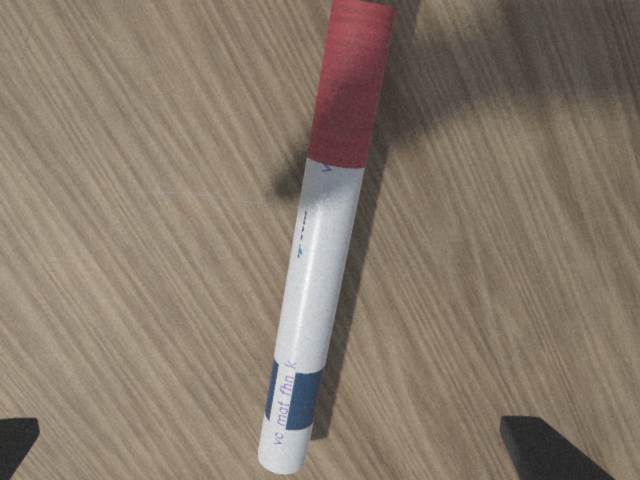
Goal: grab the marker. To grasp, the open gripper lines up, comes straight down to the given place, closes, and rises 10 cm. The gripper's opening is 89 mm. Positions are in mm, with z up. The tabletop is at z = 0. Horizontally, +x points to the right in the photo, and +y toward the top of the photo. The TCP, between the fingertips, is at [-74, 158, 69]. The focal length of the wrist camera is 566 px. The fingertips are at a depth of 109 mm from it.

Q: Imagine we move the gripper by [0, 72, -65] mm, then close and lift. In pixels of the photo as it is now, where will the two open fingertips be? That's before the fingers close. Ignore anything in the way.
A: [109, 33] and [451, 32]

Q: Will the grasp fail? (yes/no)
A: no

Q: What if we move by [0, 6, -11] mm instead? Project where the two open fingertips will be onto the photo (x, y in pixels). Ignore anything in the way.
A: [58, 367] and [487, 366]
